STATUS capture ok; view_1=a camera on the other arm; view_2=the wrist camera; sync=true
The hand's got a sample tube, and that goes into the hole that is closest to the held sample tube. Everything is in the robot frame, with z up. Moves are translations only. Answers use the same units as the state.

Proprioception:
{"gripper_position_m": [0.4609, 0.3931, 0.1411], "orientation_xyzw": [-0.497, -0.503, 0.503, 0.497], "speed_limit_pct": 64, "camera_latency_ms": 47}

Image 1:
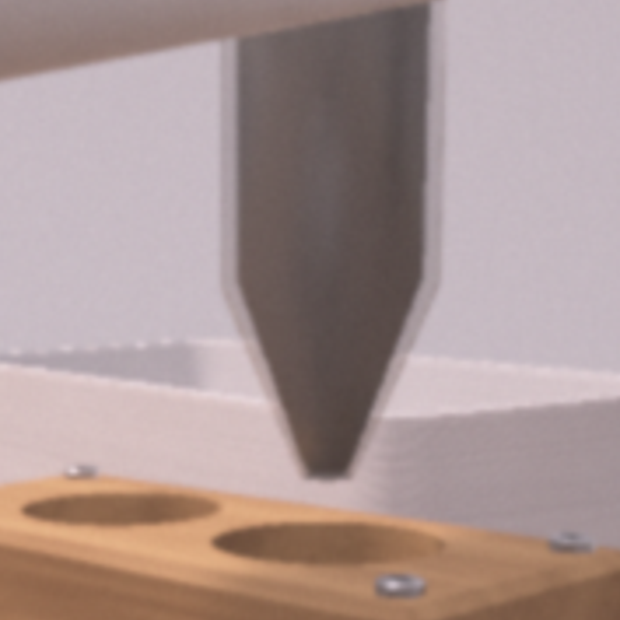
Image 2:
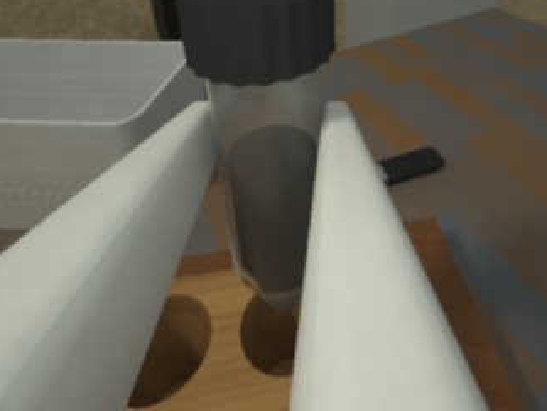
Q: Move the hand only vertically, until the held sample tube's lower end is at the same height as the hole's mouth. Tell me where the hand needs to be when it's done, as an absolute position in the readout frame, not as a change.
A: [0.4609, 0.3931, 0.1334]
